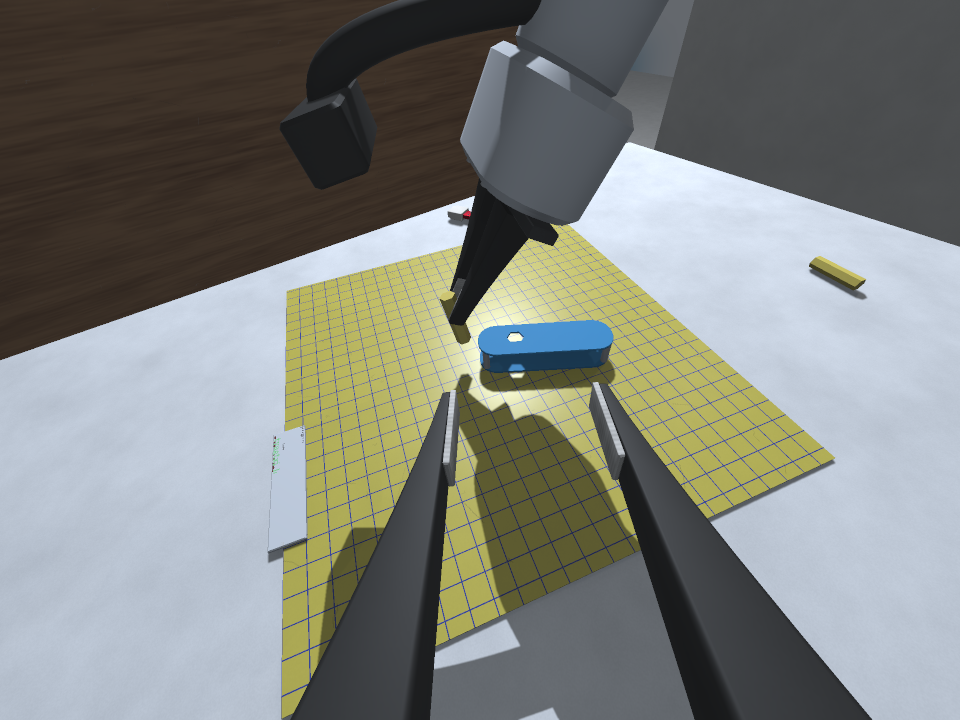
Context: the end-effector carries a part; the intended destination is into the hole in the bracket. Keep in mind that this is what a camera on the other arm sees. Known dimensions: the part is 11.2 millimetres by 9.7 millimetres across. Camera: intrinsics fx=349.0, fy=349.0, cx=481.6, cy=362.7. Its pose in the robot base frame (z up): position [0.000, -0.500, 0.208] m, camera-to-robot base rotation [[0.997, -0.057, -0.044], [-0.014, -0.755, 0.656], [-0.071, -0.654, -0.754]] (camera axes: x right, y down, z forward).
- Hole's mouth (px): [515, 337]
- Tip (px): [464, 339]
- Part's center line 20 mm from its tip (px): [456, 318]
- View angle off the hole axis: 45°
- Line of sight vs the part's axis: 52°
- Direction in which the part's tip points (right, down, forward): [0.25, 0.69, 0.68]
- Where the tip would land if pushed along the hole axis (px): [464, 341]
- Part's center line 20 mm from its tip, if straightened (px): [461, 319]
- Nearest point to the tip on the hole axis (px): [515, 335]
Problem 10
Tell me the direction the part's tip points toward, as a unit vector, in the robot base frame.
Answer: [0.18, -0.08, -0.98]
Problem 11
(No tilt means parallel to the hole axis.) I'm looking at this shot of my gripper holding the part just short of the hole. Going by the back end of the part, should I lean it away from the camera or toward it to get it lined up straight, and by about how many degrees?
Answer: Toward the camera, 5°
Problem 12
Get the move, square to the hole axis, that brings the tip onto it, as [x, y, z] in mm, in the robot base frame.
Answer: [38.5, 1.3, 0.0]
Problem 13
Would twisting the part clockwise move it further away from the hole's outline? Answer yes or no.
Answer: No
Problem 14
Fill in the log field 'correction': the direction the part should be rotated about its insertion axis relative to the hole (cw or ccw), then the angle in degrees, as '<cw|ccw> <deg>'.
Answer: cw 13
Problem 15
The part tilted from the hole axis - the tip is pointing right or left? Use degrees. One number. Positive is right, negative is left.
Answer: 10
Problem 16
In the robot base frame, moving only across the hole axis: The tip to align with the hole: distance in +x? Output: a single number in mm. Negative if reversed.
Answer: 38.5
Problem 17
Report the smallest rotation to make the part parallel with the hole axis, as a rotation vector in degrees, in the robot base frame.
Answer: [4, 10, 0]
